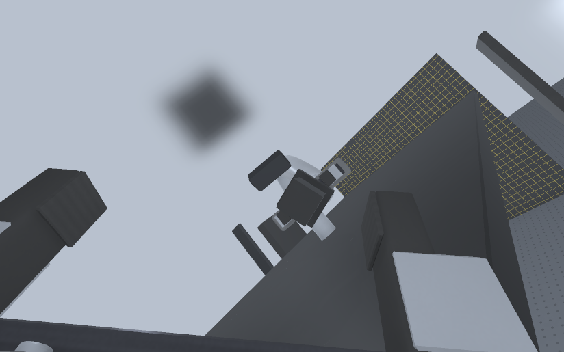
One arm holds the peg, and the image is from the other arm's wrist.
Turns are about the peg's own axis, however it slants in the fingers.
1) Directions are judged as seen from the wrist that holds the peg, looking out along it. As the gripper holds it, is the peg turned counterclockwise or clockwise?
Clockwise

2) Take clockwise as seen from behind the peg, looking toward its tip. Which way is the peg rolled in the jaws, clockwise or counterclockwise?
Clockwise

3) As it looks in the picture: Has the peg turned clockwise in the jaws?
No

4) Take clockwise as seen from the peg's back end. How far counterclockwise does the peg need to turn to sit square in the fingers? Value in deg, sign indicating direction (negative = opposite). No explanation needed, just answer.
17
